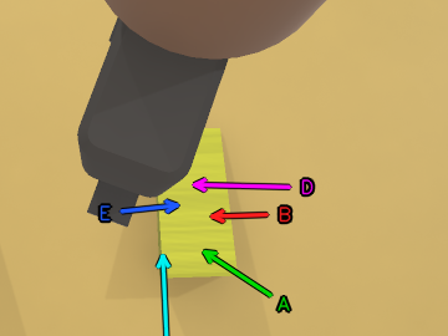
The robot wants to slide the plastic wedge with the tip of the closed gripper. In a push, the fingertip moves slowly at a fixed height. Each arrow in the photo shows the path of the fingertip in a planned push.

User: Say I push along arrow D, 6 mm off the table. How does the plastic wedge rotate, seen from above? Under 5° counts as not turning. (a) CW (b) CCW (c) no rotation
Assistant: b
